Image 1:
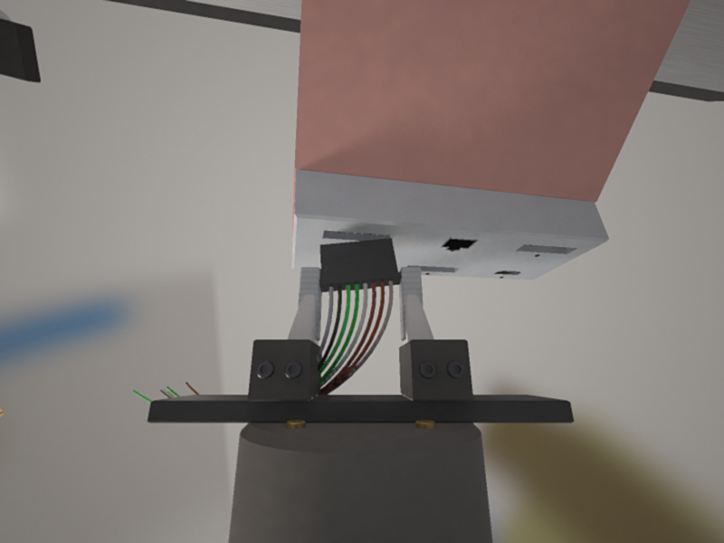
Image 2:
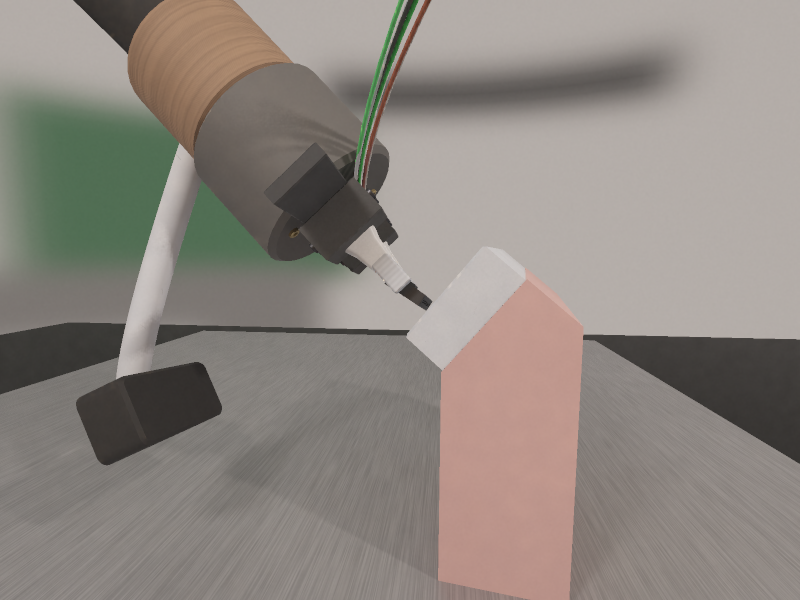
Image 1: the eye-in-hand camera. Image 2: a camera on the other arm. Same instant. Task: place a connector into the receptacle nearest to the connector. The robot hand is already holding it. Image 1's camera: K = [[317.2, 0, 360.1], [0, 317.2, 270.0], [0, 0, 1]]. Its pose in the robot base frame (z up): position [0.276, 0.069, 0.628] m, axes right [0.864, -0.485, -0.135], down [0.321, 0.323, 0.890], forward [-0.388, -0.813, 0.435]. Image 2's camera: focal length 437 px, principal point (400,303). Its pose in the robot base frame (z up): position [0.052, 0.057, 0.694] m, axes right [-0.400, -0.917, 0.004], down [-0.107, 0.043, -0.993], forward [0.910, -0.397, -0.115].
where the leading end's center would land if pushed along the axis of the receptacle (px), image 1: (355,235)
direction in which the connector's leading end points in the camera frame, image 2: [0.81, 0.55, -0.20]

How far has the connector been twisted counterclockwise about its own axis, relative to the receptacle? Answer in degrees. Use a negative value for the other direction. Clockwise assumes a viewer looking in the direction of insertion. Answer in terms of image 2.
12

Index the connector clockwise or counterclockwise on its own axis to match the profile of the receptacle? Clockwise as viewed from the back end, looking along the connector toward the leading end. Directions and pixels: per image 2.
clockwise
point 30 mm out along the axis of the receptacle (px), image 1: (362,311)
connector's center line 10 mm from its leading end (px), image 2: (407,291)
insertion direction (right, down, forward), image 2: [0.74, 0.66, -0.13]
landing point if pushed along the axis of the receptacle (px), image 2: (433,309)
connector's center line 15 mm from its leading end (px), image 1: (360,279)

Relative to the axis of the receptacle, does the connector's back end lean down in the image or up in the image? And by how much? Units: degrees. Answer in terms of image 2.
down, 8 deg

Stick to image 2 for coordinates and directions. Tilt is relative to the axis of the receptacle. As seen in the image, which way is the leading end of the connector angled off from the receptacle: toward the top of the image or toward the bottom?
top
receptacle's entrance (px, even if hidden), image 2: (434,308)
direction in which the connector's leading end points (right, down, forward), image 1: [-0.11, -0.85, 0.51]

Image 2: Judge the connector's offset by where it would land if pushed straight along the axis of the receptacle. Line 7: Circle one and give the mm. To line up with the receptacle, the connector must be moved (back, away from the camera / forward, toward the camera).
Back, away from the camera, 1.2 mm

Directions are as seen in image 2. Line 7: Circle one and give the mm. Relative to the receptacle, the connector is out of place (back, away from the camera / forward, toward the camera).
Forward, toward the camera, 1.2 mm
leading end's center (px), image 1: (356,245)
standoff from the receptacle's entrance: 4.1 mm
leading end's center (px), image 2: (426,303)
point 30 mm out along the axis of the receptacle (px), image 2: (385,264)
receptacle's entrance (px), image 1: (358,236)

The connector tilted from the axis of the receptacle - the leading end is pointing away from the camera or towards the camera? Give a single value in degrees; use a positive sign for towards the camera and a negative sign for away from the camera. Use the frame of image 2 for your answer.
4

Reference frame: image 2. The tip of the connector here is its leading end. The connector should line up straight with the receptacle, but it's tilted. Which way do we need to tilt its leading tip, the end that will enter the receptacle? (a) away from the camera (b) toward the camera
a

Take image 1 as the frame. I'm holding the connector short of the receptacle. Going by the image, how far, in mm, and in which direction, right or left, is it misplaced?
1.2 mm, left

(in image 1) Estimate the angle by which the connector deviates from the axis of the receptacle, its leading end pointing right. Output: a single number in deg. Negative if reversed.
-4

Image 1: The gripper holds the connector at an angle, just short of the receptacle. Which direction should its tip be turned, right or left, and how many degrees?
Right, 4 degrees

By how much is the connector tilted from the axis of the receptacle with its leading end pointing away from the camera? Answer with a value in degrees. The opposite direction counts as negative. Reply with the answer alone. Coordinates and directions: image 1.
8

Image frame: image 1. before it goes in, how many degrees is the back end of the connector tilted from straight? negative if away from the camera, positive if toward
+8°
